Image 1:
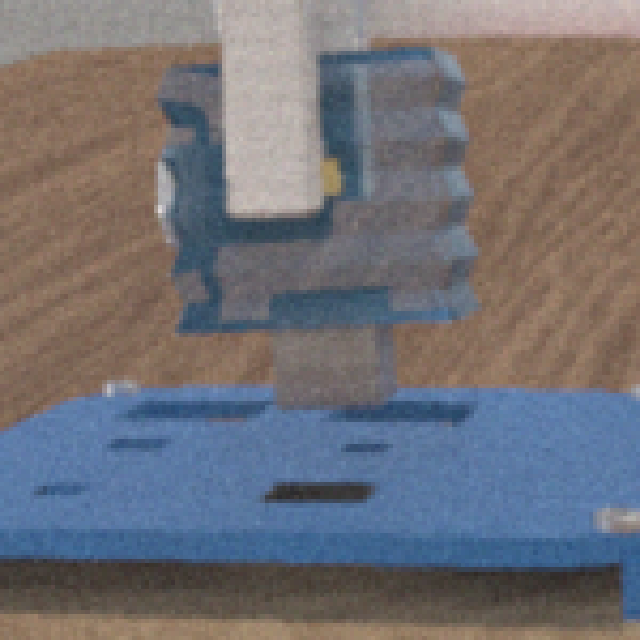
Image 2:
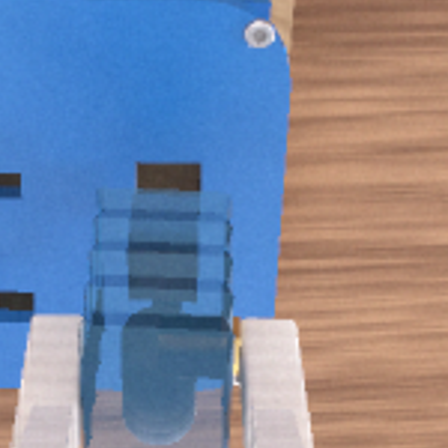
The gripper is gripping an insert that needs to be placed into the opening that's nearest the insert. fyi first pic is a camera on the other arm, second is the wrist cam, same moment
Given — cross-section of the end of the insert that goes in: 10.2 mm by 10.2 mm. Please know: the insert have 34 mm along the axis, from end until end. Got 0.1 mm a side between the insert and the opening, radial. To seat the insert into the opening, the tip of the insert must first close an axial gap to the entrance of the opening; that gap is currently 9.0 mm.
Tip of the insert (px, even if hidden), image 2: (166, 218)
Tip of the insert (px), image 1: (337, 403)
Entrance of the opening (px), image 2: (168, 188)
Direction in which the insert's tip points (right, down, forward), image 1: [0.07, 0.96, 0.26]
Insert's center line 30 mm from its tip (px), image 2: (156, 395)
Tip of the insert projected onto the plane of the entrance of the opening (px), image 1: (339, 492)
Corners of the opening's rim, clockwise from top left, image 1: (256, 501), (279, 482), (379, 483), (361, 503)
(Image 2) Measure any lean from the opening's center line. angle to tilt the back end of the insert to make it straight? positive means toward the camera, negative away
+3°
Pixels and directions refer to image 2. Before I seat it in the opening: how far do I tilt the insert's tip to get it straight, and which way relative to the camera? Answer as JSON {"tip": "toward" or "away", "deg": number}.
{"tip": "away", "deg": 3}
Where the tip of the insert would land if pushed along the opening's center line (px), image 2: (166, 179)
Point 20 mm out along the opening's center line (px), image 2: (167, 283)
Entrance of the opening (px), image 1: (319, 492)
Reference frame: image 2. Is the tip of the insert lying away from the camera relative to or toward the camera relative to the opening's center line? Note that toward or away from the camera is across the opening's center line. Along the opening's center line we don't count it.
Toward
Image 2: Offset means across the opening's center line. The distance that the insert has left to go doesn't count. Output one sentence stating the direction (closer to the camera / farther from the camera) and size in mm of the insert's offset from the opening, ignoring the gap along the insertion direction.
The insert is 2.0 mm closer to the camera.
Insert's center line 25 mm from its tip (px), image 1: (320, 150)
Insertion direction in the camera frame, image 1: [0.03, 0.95, 0.30]
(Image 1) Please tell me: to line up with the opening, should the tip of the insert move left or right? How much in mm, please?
Left, 2.0 mm
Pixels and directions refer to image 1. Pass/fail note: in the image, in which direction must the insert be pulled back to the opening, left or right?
Left
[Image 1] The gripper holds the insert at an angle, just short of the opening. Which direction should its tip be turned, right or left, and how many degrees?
Left, 3 degrees
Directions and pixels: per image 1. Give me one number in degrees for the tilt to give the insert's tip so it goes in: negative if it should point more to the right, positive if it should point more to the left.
+3°
